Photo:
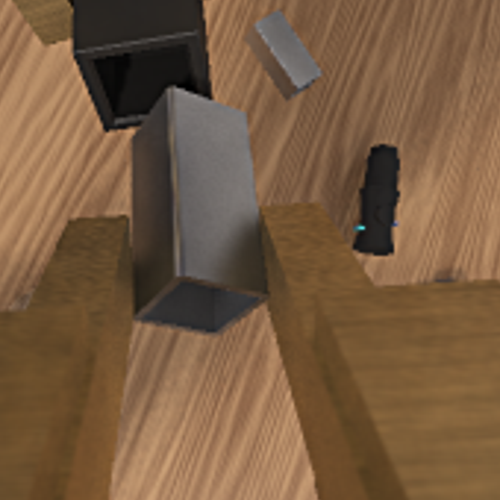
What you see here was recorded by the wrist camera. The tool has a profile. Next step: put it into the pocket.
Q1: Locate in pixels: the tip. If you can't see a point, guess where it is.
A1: (187, 128)
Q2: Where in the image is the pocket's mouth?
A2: (147, 87)
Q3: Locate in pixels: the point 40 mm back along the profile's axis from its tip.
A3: (198, 284)
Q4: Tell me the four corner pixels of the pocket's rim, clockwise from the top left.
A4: (92, 62), (184, 47), (198, 109), (115, 122)
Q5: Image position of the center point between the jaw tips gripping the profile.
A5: (196, 249)
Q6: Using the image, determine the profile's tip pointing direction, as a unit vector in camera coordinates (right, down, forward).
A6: [-0.05, -0.86, 0.51]
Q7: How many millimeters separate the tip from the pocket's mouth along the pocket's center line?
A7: 10.6 mm
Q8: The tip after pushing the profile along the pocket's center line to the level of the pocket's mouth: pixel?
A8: (185, 92)
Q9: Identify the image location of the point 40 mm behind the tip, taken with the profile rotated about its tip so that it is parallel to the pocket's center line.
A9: (199, 287)
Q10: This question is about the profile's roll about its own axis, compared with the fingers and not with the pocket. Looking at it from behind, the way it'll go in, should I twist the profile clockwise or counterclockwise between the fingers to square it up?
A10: counterclockwise
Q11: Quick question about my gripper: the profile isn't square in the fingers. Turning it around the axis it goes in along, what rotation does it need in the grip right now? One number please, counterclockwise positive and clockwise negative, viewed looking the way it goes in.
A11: 32°
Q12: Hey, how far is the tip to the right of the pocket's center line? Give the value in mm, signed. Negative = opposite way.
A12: +8.6
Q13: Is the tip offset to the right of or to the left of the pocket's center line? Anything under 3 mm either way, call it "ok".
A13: right
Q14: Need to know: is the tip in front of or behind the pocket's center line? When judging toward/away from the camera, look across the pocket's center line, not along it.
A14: behind
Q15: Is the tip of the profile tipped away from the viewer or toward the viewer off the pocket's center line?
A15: away
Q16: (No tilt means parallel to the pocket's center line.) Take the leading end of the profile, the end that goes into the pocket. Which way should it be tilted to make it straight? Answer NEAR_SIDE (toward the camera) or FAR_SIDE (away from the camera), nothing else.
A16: NEAR_SIDE
